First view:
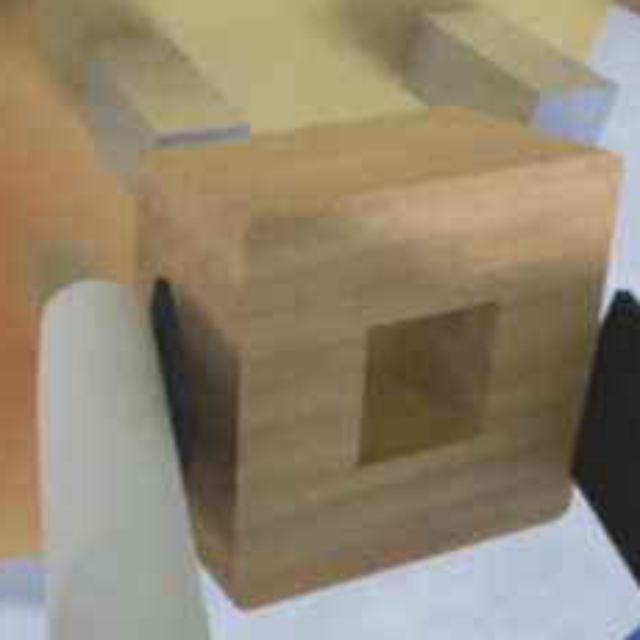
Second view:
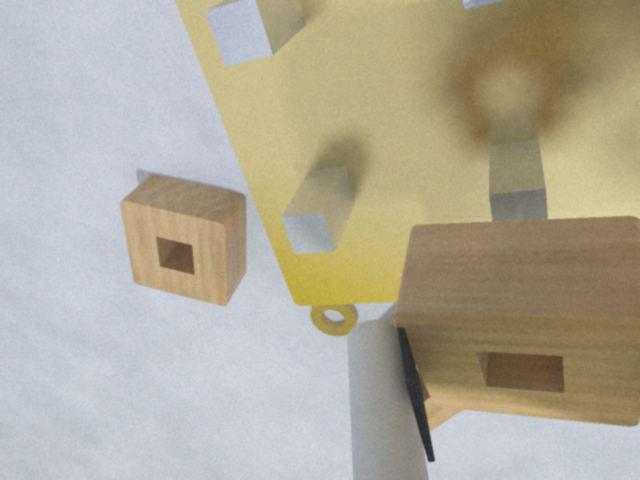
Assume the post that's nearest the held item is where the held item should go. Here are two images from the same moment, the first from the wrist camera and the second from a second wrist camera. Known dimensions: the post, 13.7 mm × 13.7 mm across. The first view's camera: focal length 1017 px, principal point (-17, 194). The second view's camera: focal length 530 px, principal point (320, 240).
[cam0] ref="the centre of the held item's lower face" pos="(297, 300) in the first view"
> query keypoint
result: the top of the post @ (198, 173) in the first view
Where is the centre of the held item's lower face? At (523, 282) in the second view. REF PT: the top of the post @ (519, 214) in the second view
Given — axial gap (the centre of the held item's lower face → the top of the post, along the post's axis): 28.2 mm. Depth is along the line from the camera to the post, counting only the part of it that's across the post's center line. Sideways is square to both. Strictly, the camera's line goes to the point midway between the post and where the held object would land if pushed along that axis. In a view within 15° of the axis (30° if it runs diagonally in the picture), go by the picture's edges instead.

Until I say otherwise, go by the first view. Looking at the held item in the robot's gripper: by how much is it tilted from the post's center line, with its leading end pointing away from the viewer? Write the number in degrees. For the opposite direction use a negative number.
9

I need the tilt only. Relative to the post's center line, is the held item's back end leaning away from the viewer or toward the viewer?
toward

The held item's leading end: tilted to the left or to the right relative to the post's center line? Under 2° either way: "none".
left
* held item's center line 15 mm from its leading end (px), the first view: (384, 356)
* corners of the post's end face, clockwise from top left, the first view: (157, 135), (251, 125), (236, 209), (146, 220)
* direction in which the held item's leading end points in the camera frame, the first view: [-0.31, -0.29, 0.91]
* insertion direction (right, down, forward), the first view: [-0.24, -0.54, 0.81]
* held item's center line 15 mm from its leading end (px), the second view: (522, 343)
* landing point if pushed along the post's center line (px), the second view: (519, 214)
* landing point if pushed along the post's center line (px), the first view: (198, 173)

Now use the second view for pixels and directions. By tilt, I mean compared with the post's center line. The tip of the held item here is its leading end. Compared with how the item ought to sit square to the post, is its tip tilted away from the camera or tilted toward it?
Toward it

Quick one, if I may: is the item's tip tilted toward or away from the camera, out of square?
Toward
